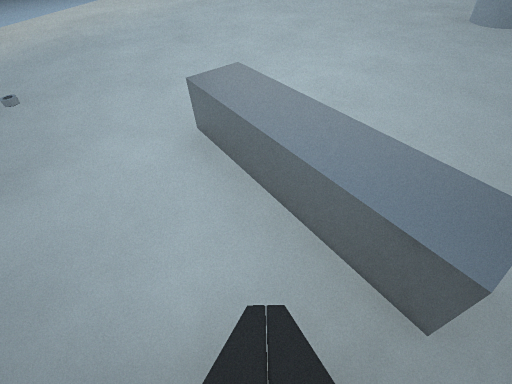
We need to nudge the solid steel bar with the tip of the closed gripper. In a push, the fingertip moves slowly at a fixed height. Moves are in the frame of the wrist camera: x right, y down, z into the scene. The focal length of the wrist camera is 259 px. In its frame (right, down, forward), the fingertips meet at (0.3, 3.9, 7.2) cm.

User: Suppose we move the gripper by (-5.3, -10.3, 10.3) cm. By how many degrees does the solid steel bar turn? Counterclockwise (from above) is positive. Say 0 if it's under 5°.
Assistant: 0

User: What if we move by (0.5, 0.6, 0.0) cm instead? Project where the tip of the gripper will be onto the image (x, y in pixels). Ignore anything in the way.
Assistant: (283, 352)
